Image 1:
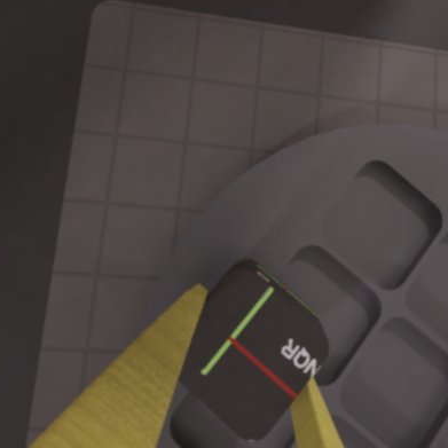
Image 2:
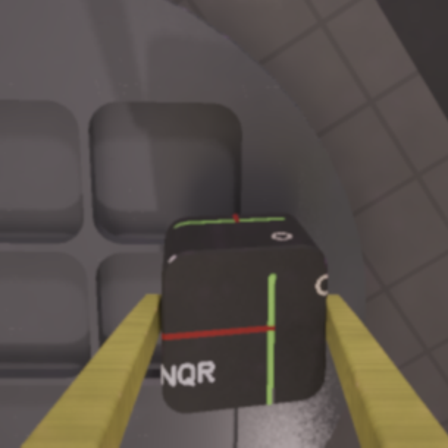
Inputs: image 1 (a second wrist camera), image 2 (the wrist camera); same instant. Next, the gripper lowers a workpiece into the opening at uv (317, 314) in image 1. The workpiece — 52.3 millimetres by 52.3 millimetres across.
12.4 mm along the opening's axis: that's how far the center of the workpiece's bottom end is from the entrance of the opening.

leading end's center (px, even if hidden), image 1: (251, 327)
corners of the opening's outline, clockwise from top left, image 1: (308, 236), (389, 304), (326, 395), (240, 325)
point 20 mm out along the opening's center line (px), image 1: (329, 324)
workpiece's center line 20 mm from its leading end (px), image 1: (248, 340)
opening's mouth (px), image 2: (168, 317)
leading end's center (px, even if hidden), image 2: (234, 280)
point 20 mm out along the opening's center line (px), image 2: (159, 351)
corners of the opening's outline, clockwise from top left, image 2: (94, 252), (240, 253), (238, 378), (100, 378)
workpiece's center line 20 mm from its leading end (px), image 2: (241, 306)
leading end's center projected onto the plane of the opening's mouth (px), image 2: (235, 263)
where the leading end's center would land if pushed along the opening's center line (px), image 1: (248, 320)
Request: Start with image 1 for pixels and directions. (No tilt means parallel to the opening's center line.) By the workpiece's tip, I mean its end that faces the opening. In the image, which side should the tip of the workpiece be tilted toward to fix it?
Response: Left
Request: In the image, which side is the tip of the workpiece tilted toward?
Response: Right
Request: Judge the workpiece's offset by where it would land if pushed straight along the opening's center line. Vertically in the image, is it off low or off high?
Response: Low
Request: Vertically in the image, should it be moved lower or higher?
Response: Higher
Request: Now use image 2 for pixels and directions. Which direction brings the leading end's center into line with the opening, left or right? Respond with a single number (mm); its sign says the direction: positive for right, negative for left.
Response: -23.5
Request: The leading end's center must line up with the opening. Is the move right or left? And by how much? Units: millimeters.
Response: 23.5 mm left
